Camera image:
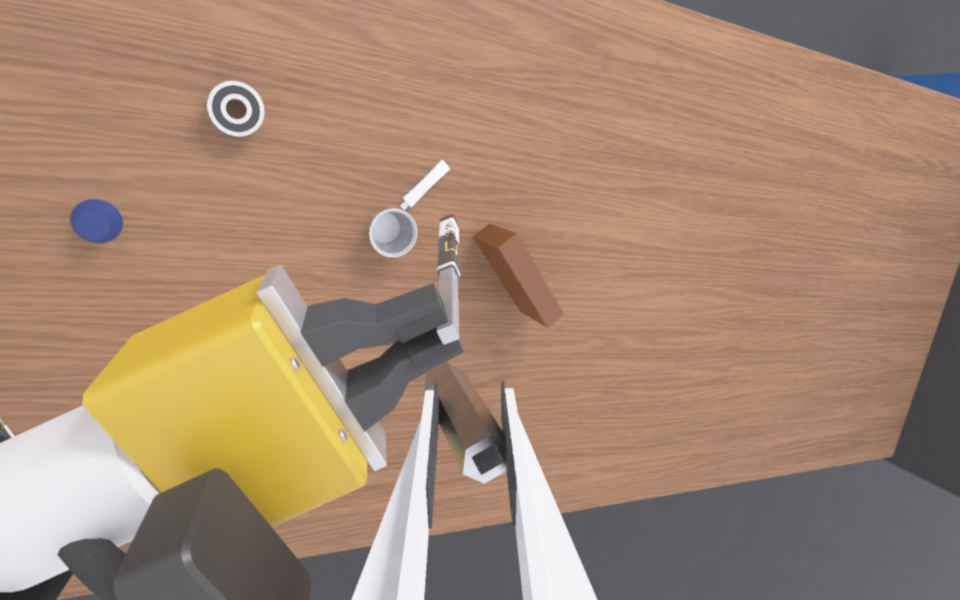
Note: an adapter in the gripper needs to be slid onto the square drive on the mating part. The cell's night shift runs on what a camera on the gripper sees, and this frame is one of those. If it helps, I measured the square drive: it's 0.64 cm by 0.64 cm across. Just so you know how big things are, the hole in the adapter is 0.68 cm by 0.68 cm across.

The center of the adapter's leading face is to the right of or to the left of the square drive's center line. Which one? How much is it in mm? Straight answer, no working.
1.3 mm left

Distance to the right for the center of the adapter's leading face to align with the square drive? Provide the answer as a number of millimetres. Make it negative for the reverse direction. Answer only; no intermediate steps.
+1.3

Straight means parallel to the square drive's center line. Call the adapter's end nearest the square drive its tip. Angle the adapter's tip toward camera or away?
toward

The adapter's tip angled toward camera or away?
away

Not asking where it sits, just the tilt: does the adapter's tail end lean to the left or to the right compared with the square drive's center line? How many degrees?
15.3° right

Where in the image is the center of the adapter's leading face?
(443, 381)

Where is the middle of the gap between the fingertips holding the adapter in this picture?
(469, 399)

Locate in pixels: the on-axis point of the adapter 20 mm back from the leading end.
(461, 412)

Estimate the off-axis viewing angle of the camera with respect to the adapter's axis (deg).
31.4

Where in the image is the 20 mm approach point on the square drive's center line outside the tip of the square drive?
(448, 364)

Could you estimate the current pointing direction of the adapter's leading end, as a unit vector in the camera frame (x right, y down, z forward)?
[-0.31, -0.33, 0.89]

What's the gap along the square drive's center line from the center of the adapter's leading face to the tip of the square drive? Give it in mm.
28.5 mm

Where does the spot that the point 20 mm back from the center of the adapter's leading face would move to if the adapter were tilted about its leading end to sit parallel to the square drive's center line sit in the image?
(443, 420)

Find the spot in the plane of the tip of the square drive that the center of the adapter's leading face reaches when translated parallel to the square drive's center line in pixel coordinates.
(444, 336)
